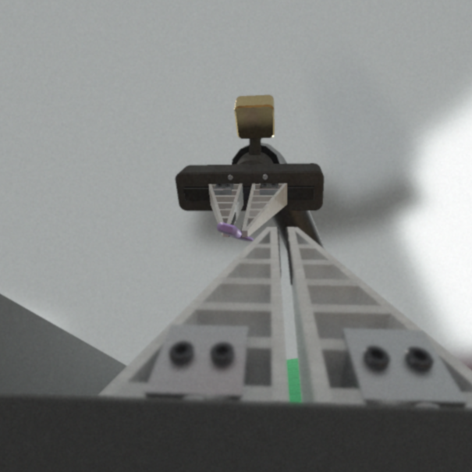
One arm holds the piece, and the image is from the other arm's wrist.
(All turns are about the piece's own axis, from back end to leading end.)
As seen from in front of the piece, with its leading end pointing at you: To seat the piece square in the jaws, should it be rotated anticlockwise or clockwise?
anticlockwise
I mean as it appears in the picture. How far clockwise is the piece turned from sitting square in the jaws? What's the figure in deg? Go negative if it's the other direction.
16
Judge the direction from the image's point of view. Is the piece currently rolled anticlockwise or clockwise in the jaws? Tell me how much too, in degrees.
16° clockwise
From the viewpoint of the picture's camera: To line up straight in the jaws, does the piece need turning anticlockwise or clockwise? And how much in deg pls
16° anticlockwise
